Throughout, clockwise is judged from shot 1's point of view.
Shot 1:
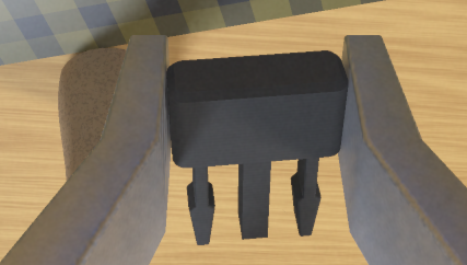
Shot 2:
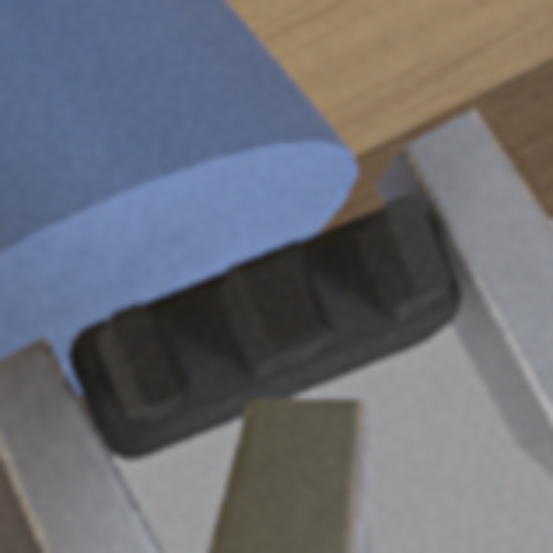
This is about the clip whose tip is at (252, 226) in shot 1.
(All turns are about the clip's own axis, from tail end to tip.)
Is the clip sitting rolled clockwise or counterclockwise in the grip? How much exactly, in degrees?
6° counterclockwise
